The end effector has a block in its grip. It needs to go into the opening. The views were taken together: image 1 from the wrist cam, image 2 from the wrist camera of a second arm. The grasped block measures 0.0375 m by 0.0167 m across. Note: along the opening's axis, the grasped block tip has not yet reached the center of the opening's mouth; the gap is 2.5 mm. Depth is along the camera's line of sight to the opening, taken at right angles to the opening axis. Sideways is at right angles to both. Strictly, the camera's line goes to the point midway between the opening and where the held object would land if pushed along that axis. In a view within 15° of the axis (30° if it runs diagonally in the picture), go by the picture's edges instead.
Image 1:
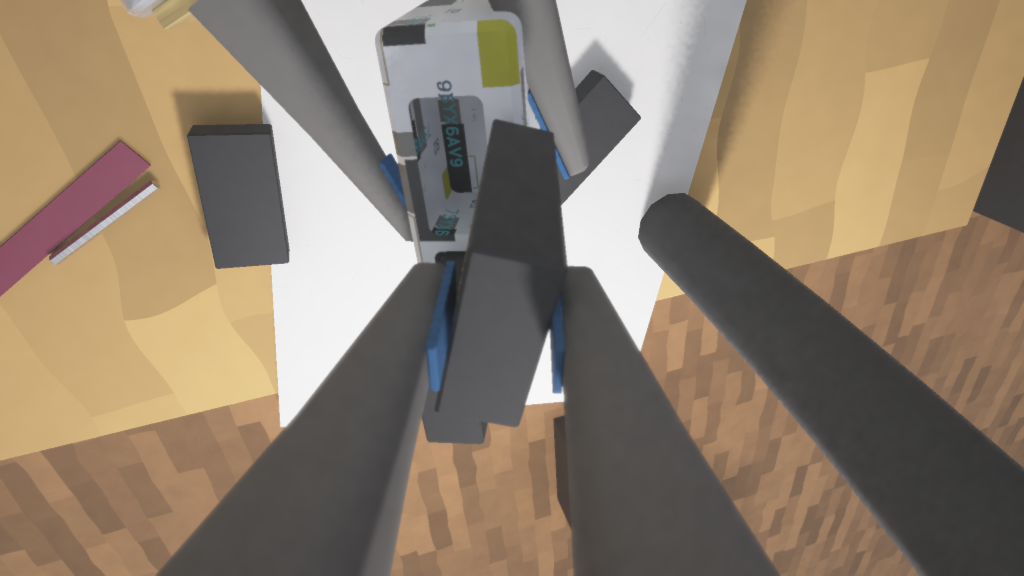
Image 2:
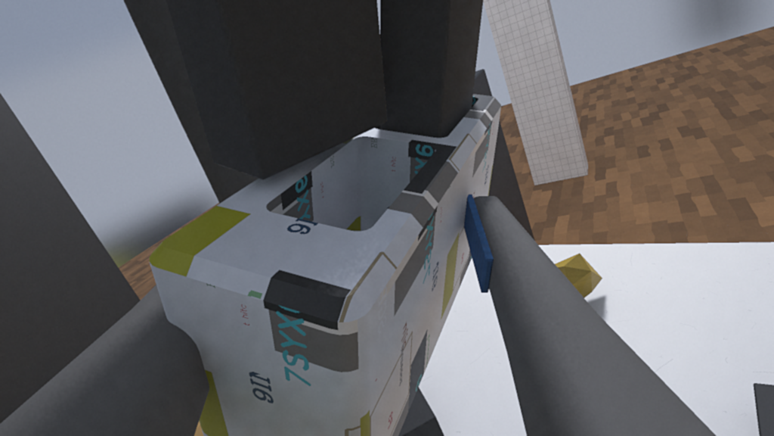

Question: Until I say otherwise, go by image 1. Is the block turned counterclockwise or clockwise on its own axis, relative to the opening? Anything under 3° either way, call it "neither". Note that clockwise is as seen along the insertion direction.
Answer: clockwise
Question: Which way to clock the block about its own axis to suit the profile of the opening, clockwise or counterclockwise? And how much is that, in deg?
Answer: counterclockwise, 17°
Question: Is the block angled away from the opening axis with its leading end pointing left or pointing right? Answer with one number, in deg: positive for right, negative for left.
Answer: -4
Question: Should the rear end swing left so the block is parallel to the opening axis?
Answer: yes
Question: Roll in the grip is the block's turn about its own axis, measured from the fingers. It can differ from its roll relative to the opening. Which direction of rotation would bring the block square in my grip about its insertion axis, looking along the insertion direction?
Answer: Counterclockwise
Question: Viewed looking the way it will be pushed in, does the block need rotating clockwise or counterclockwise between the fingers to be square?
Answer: counterclockwise
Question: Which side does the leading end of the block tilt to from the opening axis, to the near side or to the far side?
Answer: far side
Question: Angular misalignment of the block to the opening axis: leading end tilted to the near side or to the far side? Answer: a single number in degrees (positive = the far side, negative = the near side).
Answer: 4
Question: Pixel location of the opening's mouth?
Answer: (454, 170)
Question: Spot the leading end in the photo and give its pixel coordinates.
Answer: (509, 189)
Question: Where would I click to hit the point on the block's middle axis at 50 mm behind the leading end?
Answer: (501, 280)
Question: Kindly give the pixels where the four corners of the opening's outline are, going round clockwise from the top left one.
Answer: (406, 98), (482, 94), (496, 234), (430, 235)
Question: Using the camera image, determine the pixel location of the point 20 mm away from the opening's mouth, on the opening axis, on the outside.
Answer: (438, 200)
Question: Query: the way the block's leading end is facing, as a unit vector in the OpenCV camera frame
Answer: [0.03, -0.52, 0.85]
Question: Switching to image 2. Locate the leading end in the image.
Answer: (307, 142)
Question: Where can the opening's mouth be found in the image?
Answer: (362, 173)
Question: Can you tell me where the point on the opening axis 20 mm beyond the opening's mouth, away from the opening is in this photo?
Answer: (360, 73)
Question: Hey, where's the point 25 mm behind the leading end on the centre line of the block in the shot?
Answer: (285, 20)
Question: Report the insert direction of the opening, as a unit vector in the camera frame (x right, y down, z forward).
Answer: [-0.01, 0.86, 0.51]
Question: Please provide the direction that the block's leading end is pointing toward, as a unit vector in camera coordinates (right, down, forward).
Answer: [0.08, 0.87, 0.49]
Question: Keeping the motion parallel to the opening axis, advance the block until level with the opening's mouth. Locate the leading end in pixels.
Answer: (308, 153)
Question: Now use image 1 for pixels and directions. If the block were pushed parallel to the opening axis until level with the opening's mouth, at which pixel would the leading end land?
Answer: (510, 185)
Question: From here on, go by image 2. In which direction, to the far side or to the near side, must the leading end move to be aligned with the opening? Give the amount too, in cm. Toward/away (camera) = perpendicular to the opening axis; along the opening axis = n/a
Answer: near side, 1.20 cm
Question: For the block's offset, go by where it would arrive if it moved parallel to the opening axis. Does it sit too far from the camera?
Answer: Yes.
